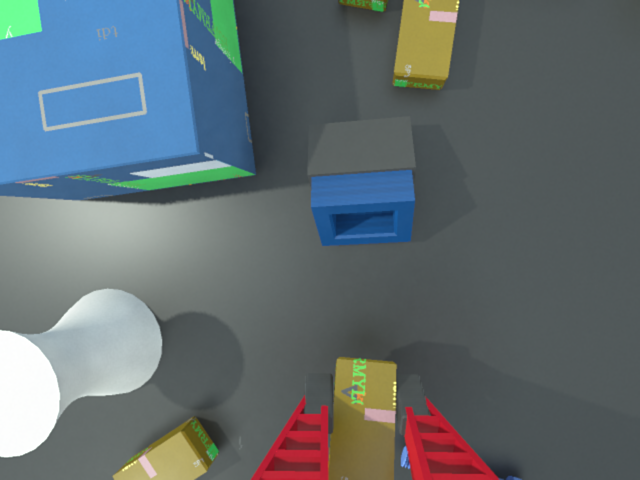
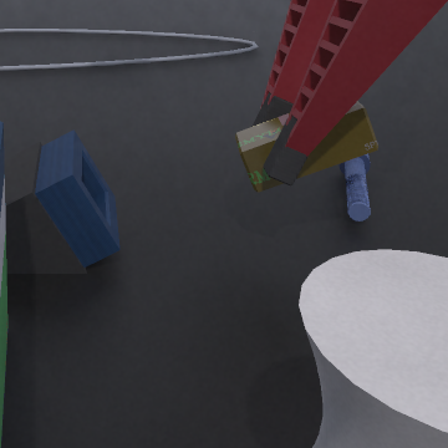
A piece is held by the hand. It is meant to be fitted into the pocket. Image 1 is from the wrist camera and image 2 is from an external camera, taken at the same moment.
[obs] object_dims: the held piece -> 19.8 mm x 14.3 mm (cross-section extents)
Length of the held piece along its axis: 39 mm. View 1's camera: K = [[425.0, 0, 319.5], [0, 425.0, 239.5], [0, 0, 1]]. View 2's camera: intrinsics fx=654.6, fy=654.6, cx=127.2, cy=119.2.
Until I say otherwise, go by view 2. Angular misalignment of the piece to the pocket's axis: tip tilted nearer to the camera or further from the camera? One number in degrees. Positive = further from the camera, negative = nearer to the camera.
3

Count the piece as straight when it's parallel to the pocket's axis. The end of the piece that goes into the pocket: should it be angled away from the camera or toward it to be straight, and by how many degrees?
Toward the camera, 3°

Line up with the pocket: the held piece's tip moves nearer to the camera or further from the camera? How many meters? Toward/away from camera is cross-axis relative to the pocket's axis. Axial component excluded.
nearer, 0.0049 m

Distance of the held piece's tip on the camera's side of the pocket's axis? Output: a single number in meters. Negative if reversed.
-0.0049

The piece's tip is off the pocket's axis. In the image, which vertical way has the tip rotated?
Up

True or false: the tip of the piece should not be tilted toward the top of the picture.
True

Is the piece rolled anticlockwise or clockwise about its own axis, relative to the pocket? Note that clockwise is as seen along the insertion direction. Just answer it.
clockwise

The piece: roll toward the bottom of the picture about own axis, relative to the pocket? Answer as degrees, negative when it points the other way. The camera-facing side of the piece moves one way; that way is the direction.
-8

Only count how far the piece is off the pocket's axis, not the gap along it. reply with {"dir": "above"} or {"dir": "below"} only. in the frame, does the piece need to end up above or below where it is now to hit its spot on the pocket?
{"dir": "above"}

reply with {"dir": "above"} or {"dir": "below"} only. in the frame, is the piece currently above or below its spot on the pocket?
{"dir": "below"}
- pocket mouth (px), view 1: (364, 225)
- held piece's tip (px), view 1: (364, 361)
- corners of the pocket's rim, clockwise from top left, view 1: (331, 215), (395, 211), (394, 234), (336, 237)
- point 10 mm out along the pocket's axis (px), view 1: (365, 249)
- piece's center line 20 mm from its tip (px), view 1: (361, 423)
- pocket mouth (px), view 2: (95, 186)
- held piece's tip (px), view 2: (244, 162)
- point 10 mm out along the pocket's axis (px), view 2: (122, 173)
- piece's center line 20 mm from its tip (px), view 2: (303, 140)
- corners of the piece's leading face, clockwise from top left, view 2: (234, 136), (247, 169), (254, 190), (240, 154)
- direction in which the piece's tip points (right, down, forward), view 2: [-0.92, 0.36, 0.17]
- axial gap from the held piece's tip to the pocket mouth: 0.0463 m
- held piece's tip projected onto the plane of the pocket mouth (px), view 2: (118, 225)
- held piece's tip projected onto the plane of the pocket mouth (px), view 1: (360, 244)

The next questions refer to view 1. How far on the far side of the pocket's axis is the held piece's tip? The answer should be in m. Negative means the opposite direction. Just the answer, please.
0.0152

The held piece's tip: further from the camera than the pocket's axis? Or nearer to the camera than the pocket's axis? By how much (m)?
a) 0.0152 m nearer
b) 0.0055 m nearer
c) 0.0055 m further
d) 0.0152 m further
d
